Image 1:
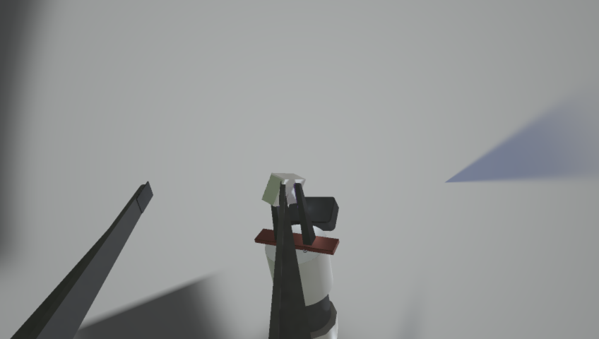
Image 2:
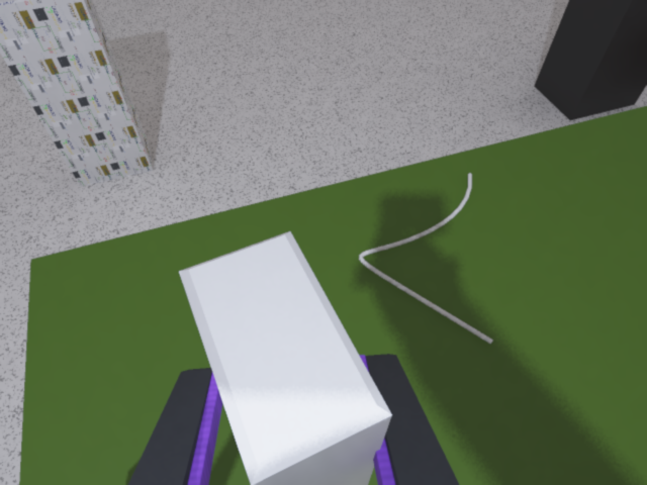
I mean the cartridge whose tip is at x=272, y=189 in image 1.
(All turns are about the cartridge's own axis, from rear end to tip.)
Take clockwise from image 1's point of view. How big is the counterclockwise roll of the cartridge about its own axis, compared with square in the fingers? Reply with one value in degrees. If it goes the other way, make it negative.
-21

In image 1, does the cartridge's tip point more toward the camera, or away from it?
Toward

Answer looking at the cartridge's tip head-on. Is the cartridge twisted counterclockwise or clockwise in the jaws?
Clockwise

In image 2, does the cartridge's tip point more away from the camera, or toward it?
Away

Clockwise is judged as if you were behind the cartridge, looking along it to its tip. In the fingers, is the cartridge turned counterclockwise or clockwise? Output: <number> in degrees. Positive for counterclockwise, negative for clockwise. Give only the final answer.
21
